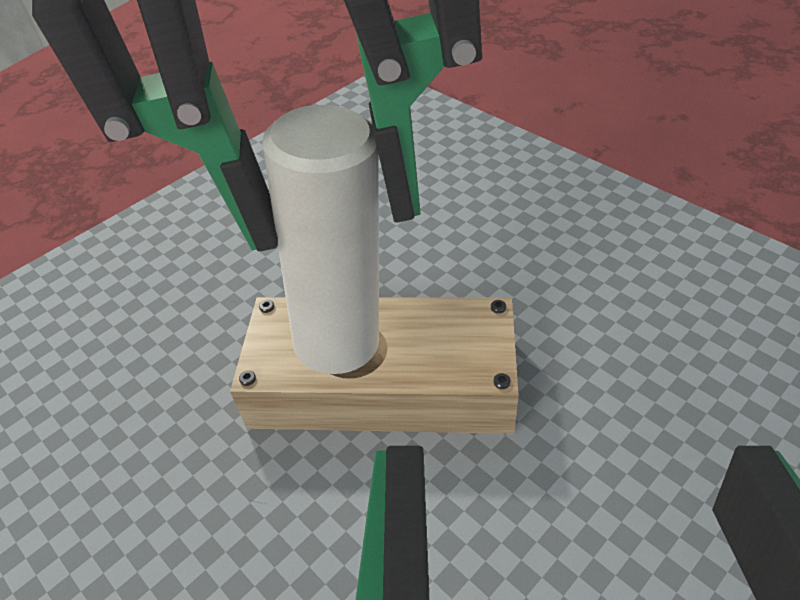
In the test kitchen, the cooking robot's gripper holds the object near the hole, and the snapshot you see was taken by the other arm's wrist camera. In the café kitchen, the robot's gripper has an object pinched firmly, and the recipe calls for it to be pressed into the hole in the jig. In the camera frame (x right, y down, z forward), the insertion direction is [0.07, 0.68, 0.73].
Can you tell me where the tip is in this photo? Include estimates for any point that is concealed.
(336, 343)
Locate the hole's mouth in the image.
(352, 350)
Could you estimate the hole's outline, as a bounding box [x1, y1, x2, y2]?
[317, 323, 387, 378]
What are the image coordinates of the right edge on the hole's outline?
(386, 342)
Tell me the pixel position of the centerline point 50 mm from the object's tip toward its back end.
(326, 216)
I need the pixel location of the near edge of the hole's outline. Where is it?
(358, 377)
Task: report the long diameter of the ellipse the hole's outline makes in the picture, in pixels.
70 px
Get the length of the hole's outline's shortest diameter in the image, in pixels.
54 px
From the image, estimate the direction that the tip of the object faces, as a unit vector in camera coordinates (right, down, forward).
[-0.02, 0.68, 0.73]
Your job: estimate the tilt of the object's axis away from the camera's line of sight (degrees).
40°
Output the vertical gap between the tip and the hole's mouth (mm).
38.3 mm
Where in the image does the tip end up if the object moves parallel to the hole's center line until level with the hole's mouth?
(351, 412)
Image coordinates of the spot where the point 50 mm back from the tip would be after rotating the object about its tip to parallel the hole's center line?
(308, 218)
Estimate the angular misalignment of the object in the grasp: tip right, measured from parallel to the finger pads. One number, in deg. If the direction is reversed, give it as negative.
-11
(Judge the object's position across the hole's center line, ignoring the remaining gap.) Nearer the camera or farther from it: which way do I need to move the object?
Farther from it.
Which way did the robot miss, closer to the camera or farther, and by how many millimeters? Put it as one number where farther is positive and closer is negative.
-27.3 mm
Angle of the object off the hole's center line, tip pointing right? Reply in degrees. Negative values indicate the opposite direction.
-5
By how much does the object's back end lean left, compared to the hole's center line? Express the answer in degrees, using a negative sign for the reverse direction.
-5
